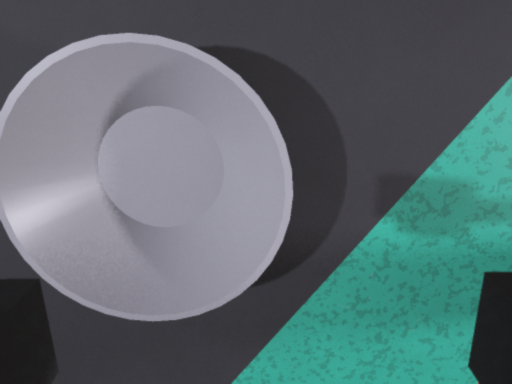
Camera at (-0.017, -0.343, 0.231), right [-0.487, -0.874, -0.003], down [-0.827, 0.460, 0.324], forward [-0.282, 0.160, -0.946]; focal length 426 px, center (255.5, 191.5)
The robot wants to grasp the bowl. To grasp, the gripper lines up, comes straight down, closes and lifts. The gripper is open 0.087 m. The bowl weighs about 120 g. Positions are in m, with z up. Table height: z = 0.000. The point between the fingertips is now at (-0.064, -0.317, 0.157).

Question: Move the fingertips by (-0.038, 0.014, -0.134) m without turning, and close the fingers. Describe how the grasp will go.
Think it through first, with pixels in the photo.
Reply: Open fingertips: (190, 232) and (352, 230)
Their height above the table: 0.022 m
Way in: clear.
The fingers overlap it by 0.023 m from their tips.
Width at the pads: 0.027 m
Once gripped, the pads press on it about 20° from head-on.
Weight: about 120 g
Center of mass: (155, 177), 0.059 m horizontally from the middle of where it's gripped
That's more twist than the pads can resist.
Answer: It swings in the fingers, since they grip too far from its center of mass.

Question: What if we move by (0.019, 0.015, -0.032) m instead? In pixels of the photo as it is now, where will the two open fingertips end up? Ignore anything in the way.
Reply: (17, 223) and (339, 218)

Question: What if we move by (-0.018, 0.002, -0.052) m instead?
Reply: (153, 270) and (412, 266)
